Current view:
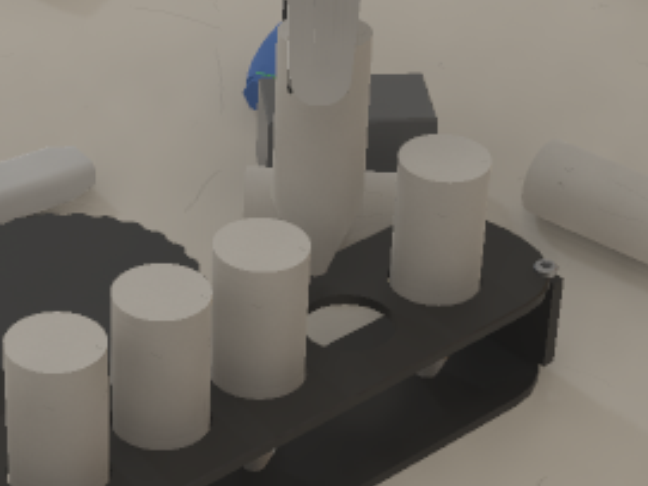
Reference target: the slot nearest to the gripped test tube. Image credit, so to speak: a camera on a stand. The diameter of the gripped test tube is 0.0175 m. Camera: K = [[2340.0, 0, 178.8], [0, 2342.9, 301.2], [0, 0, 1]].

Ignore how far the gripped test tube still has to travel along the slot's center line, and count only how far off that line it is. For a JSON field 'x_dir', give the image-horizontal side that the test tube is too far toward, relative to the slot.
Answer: left
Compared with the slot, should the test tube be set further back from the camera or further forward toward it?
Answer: Further forward
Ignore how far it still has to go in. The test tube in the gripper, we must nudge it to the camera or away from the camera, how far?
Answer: To the camera, 12.8 mm.
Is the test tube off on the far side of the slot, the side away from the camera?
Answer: Yes
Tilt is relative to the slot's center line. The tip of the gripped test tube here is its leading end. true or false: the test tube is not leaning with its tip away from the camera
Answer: true
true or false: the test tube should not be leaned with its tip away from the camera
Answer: false
